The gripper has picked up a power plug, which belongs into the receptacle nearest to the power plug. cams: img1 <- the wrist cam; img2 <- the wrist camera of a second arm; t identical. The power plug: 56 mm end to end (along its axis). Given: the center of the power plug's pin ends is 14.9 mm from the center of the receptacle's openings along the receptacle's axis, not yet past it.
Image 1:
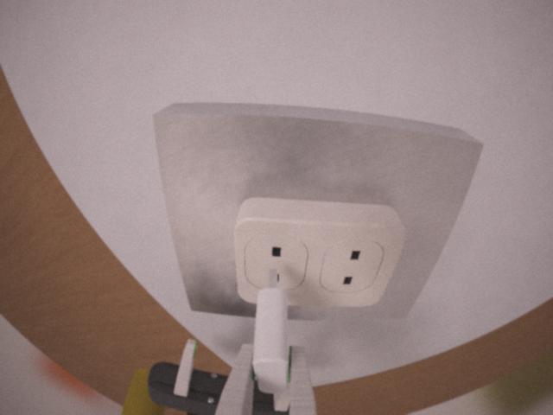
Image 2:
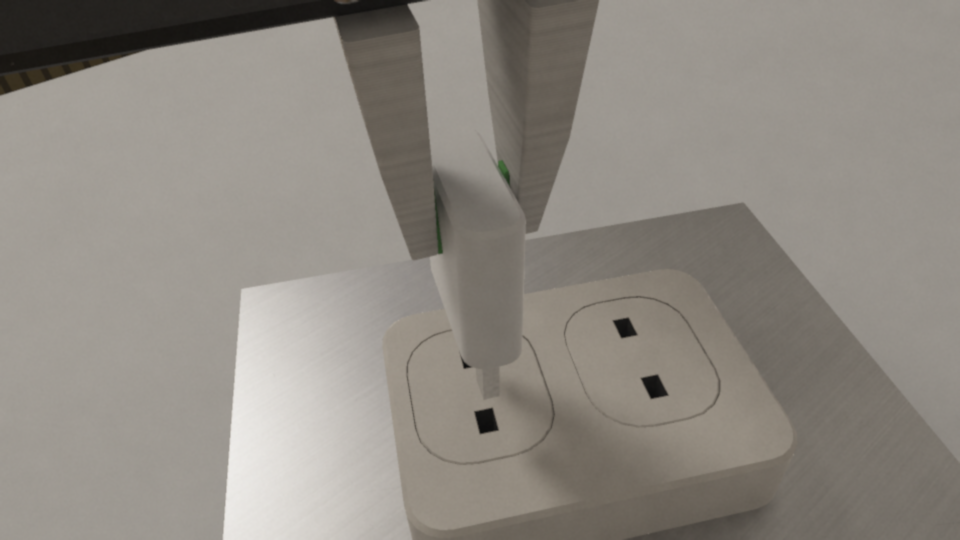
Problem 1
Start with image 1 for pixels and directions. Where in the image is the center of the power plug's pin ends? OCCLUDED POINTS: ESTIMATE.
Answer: [274, 286]

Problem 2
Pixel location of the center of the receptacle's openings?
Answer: [275, 265]

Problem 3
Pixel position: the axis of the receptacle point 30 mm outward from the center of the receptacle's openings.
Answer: [273, 305]

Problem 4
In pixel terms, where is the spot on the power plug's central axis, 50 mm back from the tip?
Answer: [272, 368]

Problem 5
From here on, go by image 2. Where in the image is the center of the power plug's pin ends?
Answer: [475, 356]

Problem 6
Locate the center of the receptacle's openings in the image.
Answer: [477, 387]

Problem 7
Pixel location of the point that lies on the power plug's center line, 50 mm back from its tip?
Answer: [469, 196]

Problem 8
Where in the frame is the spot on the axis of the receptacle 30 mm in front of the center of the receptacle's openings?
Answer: [471, 310]

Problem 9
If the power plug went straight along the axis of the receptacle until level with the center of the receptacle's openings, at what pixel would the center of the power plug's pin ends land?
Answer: [478, 392]

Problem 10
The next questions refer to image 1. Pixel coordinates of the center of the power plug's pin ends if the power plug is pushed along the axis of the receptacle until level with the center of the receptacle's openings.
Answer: [275, 267]

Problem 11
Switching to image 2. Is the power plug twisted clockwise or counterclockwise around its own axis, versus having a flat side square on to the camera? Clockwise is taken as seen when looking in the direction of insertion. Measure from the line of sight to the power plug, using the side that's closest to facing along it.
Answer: Counterclockwise

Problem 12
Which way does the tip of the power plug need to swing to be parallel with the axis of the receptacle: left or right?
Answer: Right

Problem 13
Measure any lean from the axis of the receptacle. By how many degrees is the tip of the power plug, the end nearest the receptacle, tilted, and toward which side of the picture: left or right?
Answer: 2° to the left

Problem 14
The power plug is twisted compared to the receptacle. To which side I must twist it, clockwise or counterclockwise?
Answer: Clockwise

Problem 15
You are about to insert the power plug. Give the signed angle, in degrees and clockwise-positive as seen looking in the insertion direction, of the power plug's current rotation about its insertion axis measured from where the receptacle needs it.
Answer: -4°

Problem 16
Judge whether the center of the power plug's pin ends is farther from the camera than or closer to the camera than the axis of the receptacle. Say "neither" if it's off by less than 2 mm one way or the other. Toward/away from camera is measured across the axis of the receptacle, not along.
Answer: neither

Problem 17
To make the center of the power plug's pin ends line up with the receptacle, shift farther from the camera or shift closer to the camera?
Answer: Farther

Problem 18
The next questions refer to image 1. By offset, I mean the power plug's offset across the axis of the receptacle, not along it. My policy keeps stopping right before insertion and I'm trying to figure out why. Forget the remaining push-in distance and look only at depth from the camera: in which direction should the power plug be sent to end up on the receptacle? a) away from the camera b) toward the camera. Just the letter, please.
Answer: b
